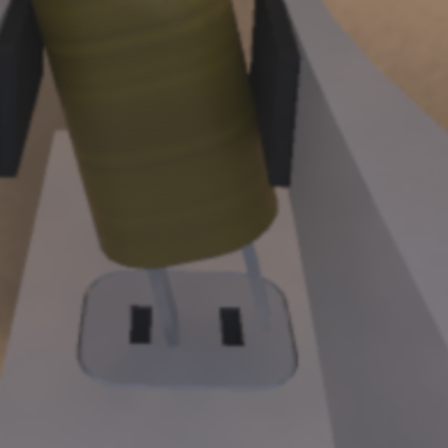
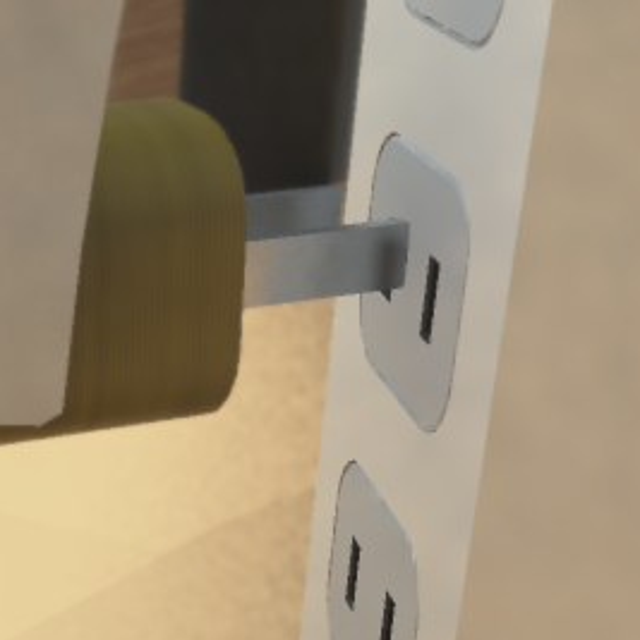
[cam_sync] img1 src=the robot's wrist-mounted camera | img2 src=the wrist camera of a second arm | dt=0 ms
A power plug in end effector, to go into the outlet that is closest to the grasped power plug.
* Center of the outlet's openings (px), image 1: (186, 325)
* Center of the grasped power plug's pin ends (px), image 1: (219, 324)
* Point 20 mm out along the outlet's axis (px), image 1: (188, 198)
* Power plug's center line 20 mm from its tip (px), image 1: (186, 194)
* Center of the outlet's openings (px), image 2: (409, 279)
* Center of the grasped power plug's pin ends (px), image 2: (371, 234)
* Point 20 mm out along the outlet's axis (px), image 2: (201, 282)
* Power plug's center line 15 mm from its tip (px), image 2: (230, 252)
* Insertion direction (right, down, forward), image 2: [1.00, -0.03, 0.08]
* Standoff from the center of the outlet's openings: 3 mm
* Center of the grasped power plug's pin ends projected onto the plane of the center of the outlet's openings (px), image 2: (399, 234)
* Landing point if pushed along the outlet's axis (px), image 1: (218, 341)

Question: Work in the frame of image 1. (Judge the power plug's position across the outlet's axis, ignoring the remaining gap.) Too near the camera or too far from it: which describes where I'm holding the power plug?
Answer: Too near the camera.

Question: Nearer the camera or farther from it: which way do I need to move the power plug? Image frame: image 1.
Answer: Farther from it.

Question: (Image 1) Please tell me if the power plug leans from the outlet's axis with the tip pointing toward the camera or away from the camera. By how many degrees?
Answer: Toward, 1.0 deg

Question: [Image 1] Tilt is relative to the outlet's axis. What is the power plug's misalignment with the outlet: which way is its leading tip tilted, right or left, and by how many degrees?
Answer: Right, 14.0 degrees

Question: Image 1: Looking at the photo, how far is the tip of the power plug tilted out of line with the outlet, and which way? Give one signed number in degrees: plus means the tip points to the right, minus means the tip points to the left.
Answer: 14.0°

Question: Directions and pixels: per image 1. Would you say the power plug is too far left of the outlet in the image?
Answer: No

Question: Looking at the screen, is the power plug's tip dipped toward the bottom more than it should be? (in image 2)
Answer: No
